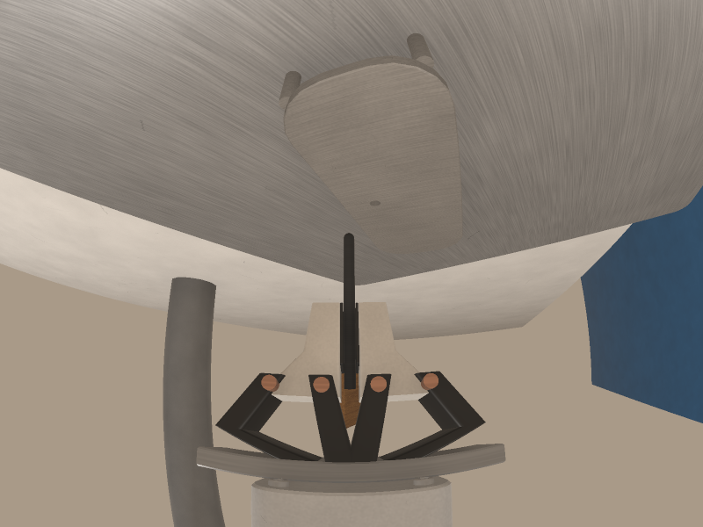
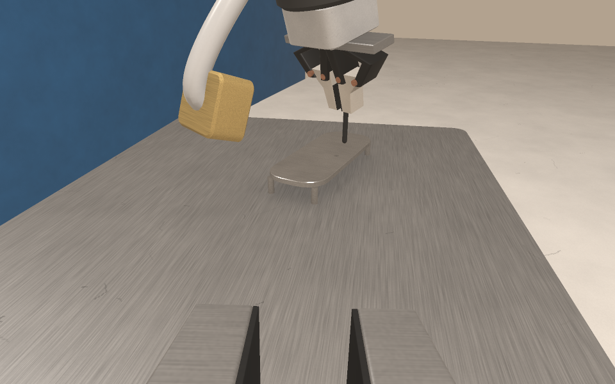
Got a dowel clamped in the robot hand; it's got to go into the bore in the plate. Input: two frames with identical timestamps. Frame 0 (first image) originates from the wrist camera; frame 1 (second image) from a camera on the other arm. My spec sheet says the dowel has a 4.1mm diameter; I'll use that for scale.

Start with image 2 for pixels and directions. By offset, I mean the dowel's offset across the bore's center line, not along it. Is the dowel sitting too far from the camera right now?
No

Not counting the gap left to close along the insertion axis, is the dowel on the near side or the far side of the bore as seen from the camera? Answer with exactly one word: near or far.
near

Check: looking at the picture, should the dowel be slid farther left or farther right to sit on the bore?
Farther left

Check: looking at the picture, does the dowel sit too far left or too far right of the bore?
Too far right
